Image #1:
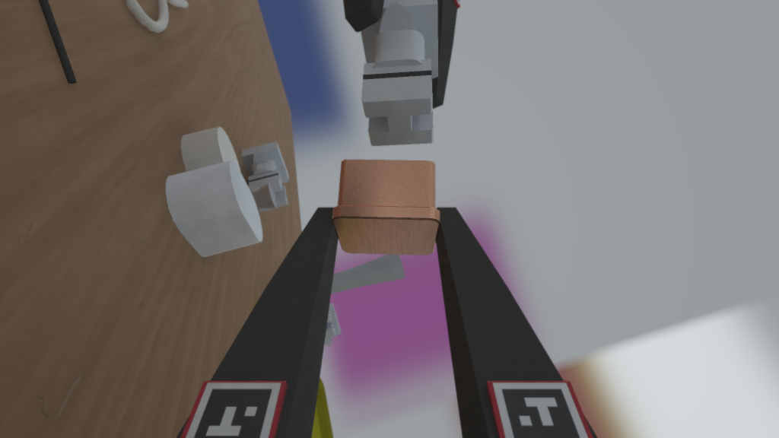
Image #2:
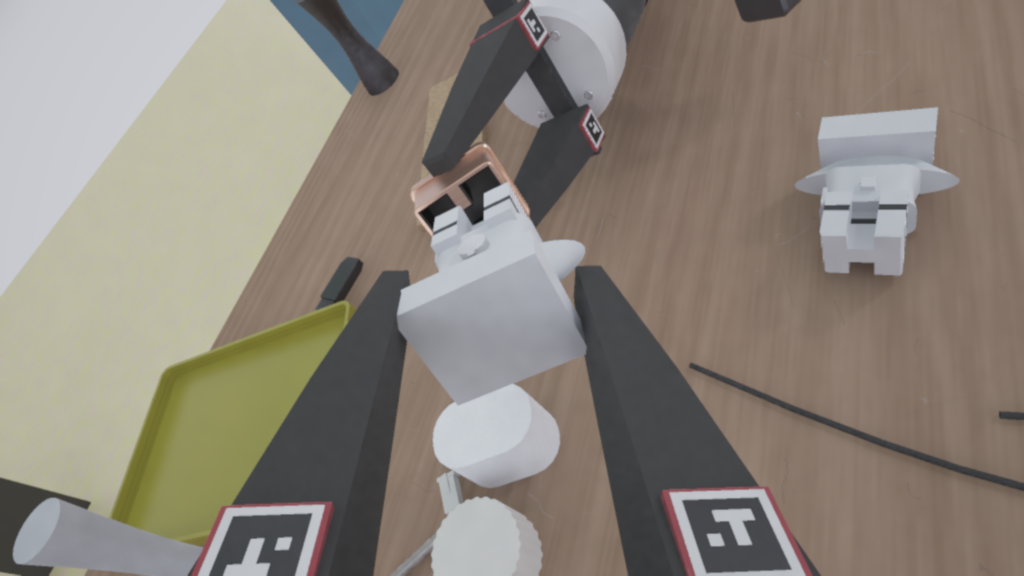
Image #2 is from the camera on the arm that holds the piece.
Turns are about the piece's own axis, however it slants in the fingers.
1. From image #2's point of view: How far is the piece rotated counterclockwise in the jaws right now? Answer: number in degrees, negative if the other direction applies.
26
